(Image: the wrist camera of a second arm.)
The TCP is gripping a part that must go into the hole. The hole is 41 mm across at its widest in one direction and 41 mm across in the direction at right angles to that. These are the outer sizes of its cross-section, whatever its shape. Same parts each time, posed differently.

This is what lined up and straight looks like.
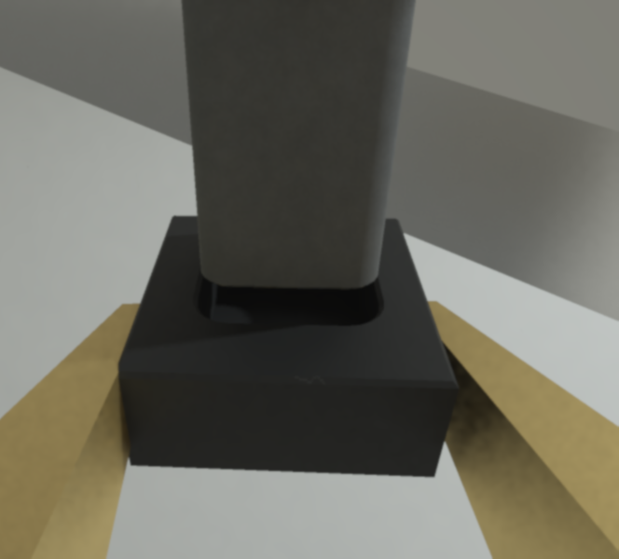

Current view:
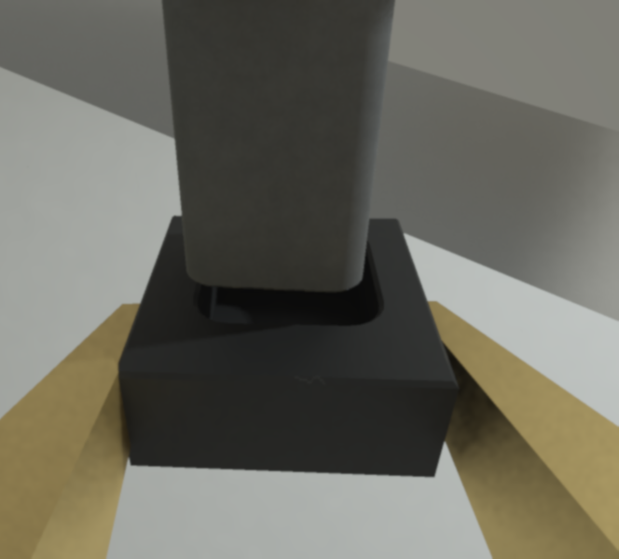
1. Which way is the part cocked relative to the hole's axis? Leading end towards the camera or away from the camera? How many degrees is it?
0°

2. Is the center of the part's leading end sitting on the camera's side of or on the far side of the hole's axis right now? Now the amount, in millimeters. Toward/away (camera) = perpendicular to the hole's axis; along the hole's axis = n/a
0.1 mm to the far side

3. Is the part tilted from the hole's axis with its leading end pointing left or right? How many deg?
0°
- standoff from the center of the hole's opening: 6.5 mm

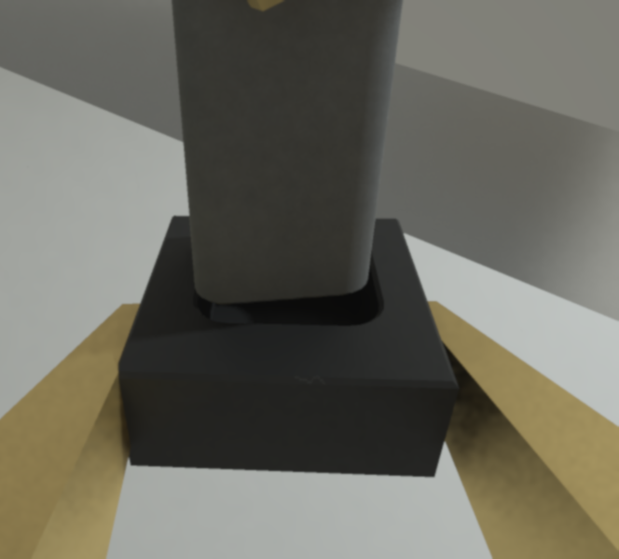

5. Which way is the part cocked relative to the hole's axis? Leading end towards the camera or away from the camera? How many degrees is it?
0°

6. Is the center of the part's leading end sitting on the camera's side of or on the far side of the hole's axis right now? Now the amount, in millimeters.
0.1 mm to the far side

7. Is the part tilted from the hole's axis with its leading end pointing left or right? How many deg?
0°
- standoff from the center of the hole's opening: 3.7 mm

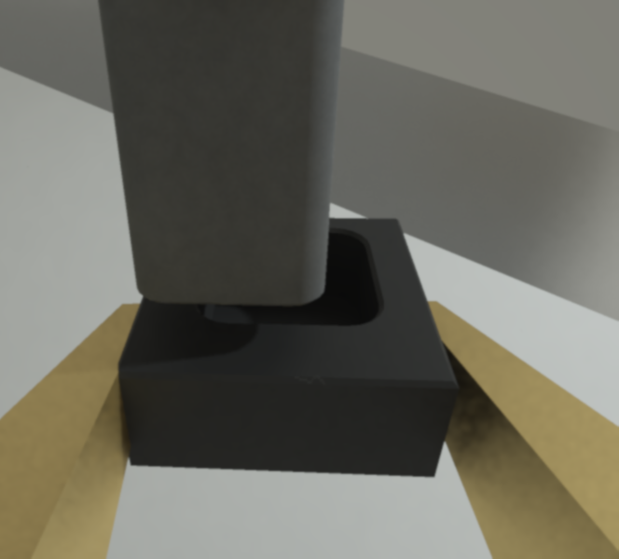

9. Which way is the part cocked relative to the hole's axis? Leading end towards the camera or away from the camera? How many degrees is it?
3° towards

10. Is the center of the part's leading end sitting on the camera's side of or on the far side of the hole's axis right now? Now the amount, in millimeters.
8.2 mm to the camera's side
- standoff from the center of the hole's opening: 7.8 mm

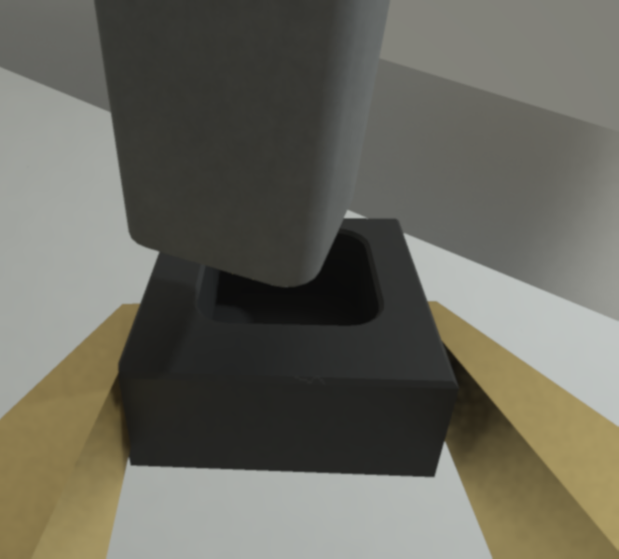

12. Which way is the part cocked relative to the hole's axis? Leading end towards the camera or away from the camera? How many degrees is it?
9° away

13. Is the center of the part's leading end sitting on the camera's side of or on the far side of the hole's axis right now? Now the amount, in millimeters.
11.6 mm to the camera's side

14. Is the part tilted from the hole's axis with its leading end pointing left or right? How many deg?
3° left
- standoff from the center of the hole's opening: 21.2 mm

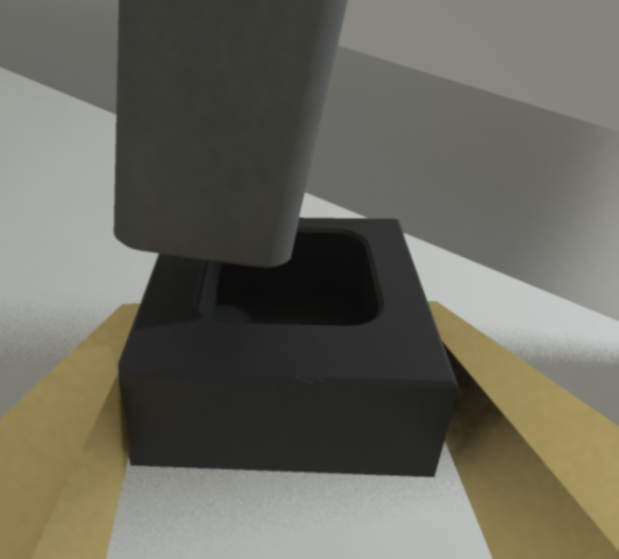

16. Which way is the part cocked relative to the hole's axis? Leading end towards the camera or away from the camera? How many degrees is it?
1° towards

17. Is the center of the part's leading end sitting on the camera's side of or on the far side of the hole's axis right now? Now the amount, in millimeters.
2.4 mm to the far side

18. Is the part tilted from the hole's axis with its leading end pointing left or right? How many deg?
9° left
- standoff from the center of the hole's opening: 12.6 mm

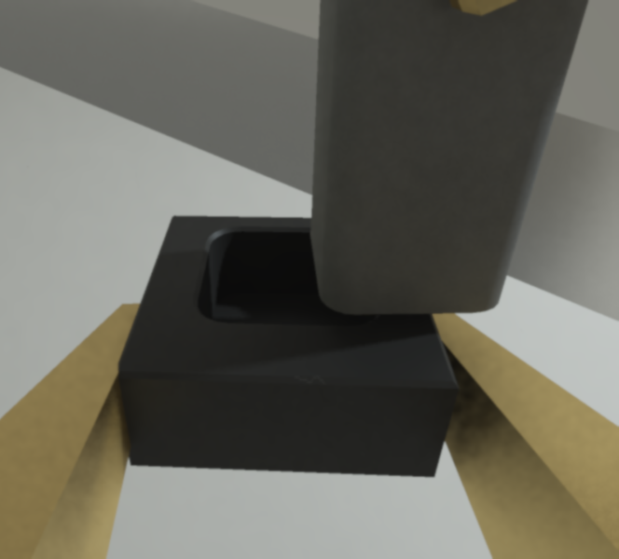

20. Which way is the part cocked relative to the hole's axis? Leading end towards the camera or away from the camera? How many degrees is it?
2° away

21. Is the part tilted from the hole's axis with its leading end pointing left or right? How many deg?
1° right
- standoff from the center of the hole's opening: 3.1 mm

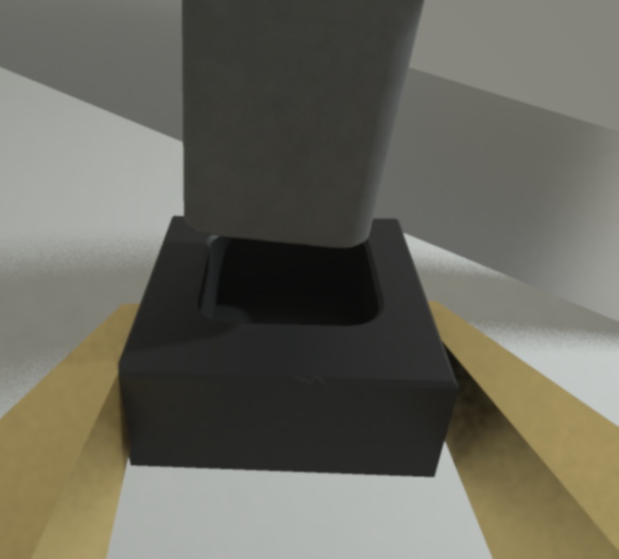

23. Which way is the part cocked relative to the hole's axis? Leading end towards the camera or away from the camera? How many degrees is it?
4° away

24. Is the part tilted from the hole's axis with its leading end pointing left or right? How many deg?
5° left
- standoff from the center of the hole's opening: 19.4 mm
